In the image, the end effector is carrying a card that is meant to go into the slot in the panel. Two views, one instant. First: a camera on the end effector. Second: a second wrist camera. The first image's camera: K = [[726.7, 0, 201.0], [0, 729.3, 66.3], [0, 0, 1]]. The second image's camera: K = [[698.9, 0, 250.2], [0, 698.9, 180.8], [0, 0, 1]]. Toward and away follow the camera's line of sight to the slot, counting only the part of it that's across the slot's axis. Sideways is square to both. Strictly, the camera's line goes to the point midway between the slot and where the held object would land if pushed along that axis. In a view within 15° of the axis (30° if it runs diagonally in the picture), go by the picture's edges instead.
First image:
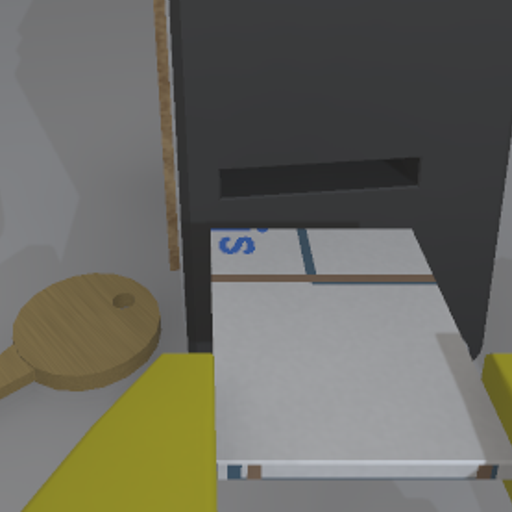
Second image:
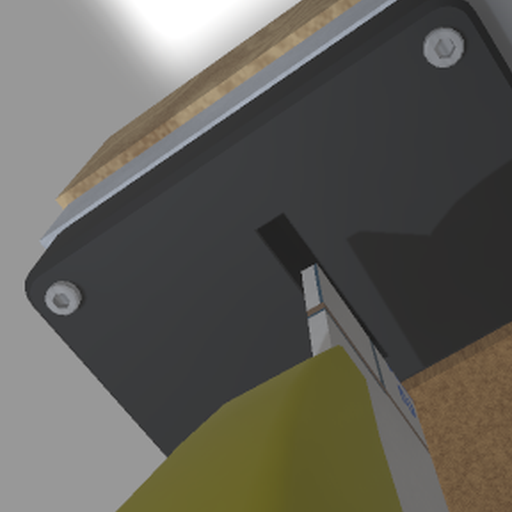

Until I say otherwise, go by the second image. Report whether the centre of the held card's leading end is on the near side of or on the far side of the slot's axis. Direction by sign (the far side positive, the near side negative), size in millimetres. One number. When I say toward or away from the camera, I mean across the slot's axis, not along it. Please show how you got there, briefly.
The second image: leading end at (359,337), slot at (324,295)
The first image: leading end at (310,235), slot at (320,178)
Let g be the gap along the axis, d the offset away from the second image's camera, and s the offset to the right in the second image
s ≈ 3.5 mm
In the second image it looks 5.6 mm out along the axis: 0.48 g + 0.88 d - 0.03 s = 5.6
In the first image it looks 5.7 mm out along the axis: 0.54 g - 0.6 d + 0.59 s = 5.7
Solving: g = 8.7 mm, d = 1.8 mm
So: 1.8
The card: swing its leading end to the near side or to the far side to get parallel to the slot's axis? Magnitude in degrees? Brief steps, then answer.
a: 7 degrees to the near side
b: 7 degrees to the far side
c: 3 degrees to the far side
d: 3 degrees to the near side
If it were straight, the card would be seen about 32° from end-on
It's seen about 35° from end-on
Its rear end leans 35 - 32 = 3° to the far side, so its leading end points to the near side
So: c
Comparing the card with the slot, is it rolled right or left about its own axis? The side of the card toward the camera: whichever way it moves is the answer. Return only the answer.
right
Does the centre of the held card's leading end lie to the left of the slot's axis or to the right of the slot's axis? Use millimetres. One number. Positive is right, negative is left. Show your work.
Leading end at (359,337), slot at (324,295)
Gap along the axis ≈ 8.7 mm
Pushed straight in, it lands at (351,303)
Its miss has a component of 25.5 px right
Scale that way ≈ 7.37 px/mm
Offset = 25.5 / 7.37 = 3.5 mm
So: 3.5
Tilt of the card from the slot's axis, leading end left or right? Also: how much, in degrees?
left, 1 degree
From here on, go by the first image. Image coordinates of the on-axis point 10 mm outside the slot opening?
(338,222)
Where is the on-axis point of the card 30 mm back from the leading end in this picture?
(361,450)
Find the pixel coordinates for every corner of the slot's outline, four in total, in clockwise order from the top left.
(220,170), (420,158), (417,186), (221,199)
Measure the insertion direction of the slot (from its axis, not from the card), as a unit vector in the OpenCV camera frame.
[-0.06, -0.37, 0.93]
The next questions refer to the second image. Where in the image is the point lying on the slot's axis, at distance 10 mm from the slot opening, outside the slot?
(330,334)
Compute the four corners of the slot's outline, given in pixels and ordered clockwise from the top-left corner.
(257,230), (283,214), (388,357), (363,371)
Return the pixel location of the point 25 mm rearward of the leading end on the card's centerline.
(398,496)
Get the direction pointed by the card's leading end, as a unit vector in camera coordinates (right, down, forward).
[0.00, -0.37, 0.93]
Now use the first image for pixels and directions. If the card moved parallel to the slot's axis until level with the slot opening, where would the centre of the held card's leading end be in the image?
(297,196)
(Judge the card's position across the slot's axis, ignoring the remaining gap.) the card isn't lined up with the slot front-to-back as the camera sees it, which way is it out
back, away from the camera
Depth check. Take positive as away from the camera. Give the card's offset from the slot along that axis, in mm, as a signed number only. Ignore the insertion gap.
+1.3
